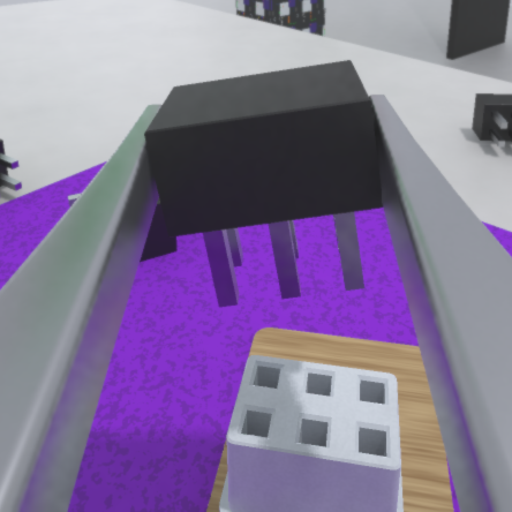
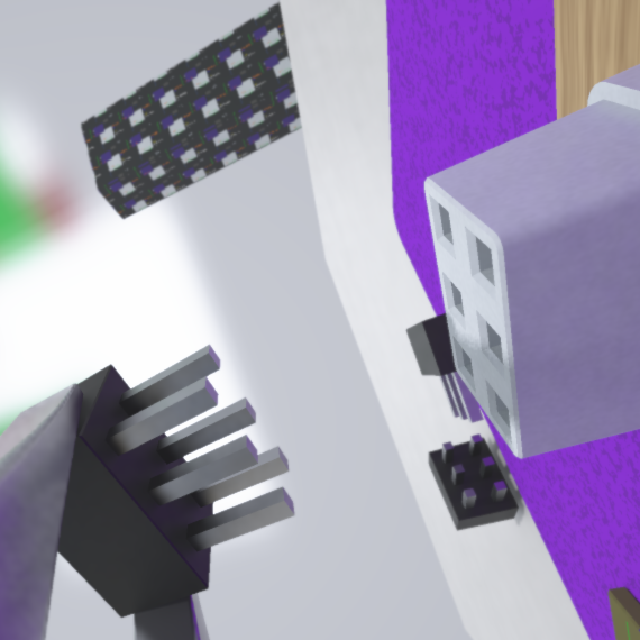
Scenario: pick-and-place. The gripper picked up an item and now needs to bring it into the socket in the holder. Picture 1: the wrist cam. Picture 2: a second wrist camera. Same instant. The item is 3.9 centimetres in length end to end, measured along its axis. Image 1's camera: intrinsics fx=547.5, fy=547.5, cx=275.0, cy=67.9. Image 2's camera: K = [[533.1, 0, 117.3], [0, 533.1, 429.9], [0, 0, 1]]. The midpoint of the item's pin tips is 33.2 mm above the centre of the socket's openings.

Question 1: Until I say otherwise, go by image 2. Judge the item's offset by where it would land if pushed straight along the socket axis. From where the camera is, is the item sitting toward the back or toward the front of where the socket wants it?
back
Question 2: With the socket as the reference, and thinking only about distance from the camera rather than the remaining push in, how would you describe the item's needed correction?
Closer to the camera
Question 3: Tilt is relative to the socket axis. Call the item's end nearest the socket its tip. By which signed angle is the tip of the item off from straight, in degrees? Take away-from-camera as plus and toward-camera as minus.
-6°
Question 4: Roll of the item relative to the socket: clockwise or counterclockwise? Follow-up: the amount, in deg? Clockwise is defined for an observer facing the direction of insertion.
Counterclockwise, 9°
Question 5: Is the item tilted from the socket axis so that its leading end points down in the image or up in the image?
Up
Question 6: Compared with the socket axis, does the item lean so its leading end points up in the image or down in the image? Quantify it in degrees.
Up, 7°
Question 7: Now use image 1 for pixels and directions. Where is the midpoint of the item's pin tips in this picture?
(290, 272)
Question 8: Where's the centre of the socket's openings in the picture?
(316, 404)
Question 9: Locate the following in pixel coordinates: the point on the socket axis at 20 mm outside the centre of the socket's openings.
(318, 329)
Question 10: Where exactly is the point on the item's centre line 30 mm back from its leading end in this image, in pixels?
(266, 134)
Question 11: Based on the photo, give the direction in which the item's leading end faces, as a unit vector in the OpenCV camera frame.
[0.16, 0.95, 0.26]
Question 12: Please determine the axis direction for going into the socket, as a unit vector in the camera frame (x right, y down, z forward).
[0.00, 0.96, 0.29]
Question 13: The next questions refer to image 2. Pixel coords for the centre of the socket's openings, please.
(471, 321)
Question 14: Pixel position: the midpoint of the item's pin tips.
(251, 428)
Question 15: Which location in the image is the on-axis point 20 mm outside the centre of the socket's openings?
(322, 372)
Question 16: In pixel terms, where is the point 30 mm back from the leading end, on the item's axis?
(110, 494)
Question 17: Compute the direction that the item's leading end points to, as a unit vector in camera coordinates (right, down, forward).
[0.79, -0.42, -0.45]
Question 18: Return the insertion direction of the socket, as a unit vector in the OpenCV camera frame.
[0.88, -0.31, -0.37]
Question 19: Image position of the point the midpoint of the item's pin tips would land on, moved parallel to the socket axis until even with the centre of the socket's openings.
(476, 355)
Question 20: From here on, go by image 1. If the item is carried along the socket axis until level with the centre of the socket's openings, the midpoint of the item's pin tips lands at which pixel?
(289, 400)
